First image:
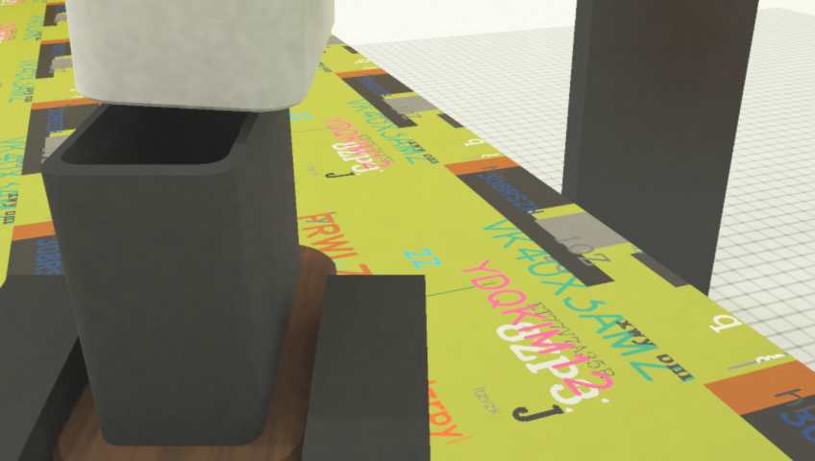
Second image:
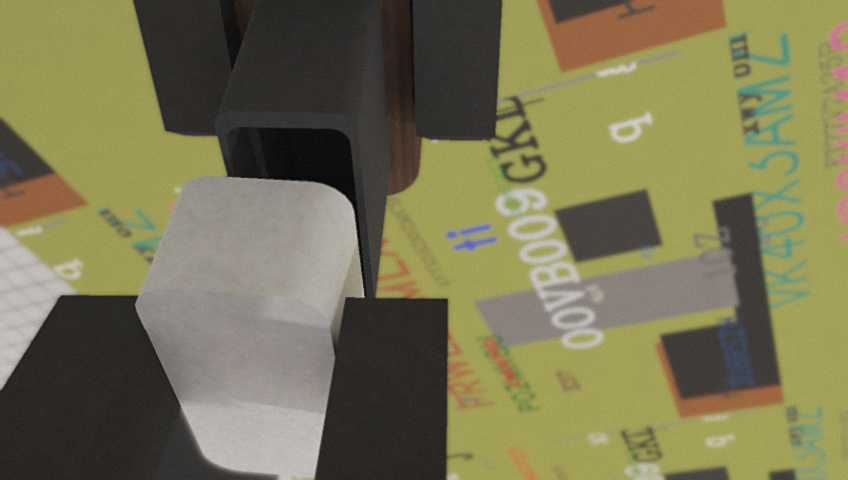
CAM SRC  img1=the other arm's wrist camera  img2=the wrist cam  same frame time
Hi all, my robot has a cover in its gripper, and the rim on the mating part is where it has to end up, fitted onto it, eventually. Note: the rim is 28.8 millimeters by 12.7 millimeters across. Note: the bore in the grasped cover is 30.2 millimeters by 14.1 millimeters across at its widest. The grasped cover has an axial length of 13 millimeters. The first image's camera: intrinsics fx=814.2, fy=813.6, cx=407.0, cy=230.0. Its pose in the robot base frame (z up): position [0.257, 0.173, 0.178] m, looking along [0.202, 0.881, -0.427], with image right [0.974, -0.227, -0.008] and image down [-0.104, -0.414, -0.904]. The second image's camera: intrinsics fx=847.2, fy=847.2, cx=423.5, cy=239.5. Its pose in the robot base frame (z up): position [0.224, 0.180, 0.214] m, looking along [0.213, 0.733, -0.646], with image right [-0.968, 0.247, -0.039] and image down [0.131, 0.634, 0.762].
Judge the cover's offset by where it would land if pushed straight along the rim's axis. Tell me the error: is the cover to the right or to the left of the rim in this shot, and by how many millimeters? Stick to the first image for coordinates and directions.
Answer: To the right, 3.9 millimeters
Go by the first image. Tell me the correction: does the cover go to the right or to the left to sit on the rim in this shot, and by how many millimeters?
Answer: To the left, 3.9 millimeters
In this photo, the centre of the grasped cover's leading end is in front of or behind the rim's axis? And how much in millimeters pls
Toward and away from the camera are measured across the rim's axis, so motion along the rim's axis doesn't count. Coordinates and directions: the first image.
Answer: behind, 6.3 mm
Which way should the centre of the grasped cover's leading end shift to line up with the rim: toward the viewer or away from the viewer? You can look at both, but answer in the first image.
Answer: toward
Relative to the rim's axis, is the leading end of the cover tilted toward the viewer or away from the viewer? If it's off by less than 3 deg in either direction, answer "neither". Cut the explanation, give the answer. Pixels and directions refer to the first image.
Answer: neither
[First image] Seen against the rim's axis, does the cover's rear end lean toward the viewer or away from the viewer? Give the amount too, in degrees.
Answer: away, 1 deg
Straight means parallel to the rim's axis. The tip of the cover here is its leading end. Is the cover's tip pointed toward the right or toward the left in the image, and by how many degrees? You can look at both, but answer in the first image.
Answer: Toward the left, 4°
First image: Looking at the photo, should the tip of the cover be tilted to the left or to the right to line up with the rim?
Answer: To the right.
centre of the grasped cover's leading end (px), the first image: x=228, y=51
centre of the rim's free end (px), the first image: x=184, y=100
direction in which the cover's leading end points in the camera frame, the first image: [-0.06, 0.90, 0.44]
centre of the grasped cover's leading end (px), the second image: x=287, y=287
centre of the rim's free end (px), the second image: x=303, y=227
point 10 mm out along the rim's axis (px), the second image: x=287, y=306
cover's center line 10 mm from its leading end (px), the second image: x=265, y=370
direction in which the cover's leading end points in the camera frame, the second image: [0.10, -0.75, 0.65]
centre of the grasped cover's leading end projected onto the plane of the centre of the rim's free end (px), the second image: x=290, y=273
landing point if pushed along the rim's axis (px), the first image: x=230, y=73
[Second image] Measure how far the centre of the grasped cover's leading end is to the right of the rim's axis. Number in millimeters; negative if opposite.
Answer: -0.4
